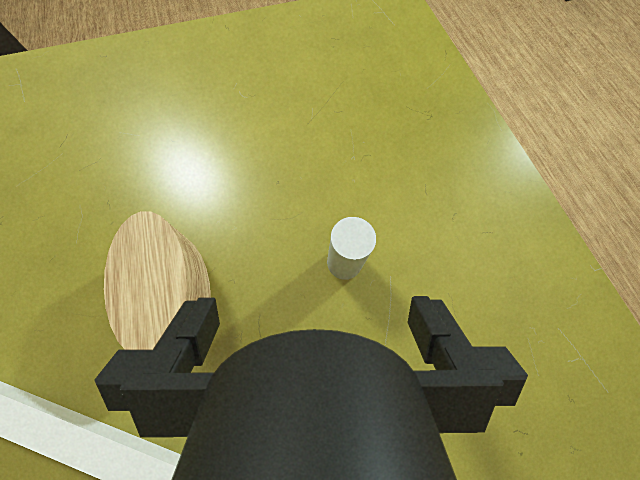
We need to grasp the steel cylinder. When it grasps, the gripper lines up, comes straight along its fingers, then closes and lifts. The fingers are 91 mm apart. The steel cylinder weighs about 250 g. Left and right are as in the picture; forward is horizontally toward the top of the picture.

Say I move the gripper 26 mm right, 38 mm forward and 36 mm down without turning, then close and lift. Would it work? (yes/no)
yes

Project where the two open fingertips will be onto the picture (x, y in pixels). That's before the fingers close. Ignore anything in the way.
[283, 257] and [426, 256]
